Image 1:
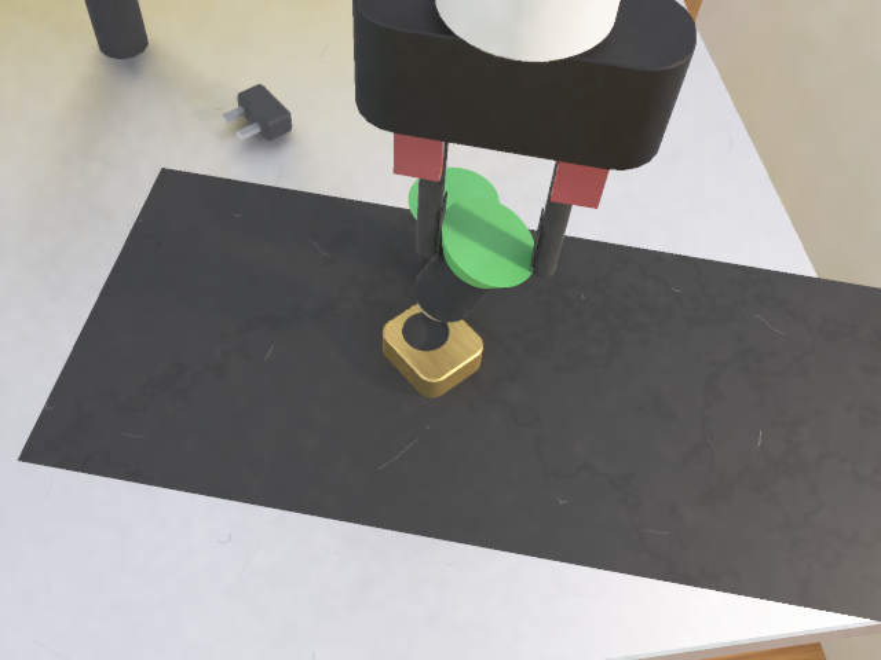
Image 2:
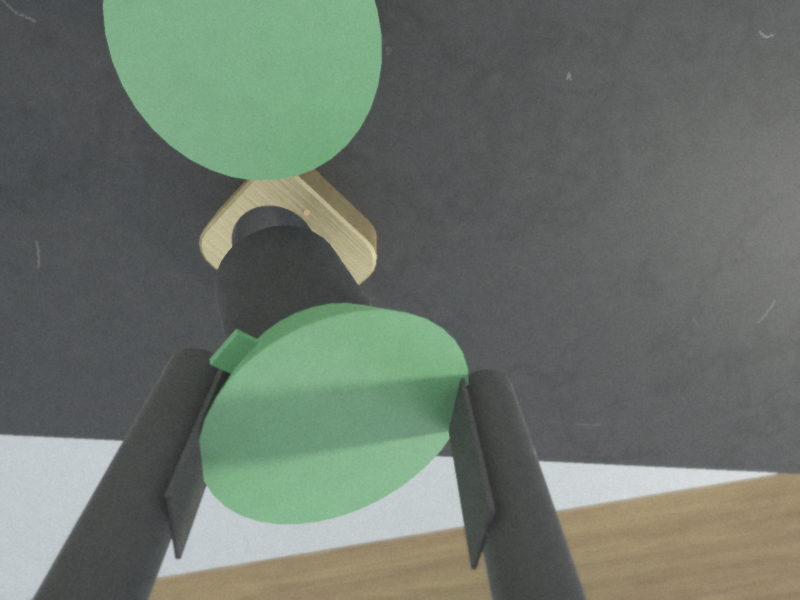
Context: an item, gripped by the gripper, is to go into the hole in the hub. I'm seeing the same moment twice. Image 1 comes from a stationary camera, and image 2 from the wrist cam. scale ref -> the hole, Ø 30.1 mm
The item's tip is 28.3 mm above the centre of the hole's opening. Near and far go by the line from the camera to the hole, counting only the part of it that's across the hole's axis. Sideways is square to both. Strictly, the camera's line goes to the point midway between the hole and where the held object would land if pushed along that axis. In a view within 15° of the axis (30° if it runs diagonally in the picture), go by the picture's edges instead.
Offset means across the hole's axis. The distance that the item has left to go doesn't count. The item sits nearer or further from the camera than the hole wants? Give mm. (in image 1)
Further, 3.8 mm.

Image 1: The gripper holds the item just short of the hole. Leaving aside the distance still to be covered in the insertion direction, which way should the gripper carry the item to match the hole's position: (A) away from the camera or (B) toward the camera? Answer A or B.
B

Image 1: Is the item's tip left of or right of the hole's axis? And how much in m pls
0.0057 m right

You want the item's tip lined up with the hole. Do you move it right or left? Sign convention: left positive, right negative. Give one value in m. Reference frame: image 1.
0.0057

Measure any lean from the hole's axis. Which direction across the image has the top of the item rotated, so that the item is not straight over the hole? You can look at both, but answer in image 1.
Right

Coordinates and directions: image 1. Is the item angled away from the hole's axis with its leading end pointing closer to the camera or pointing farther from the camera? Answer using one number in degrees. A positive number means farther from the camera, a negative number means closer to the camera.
3

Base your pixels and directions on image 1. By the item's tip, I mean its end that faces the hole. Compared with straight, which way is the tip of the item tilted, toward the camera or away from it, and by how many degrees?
Away from the camera, 3°
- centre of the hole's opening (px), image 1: (425, 331)
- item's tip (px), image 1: (437, 300)
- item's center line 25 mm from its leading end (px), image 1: (455, 280)
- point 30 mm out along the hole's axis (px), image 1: (427, 303)
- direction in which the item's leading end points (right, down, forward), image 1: [-0.41, 0.44, 0.80]
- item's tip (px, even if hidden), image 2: (275, 271)
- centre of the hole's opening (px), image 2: (273, 245)
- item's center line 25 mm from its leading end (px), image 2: (294, 314)
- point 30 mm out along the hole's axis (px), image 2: (257, 284)
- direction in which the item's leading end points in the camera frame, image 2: [-0.40, -0.51, 0.76]
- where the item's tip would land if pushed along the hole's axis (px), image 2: (288, 235)
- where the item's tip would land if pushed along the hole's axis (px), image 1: (435, 327)
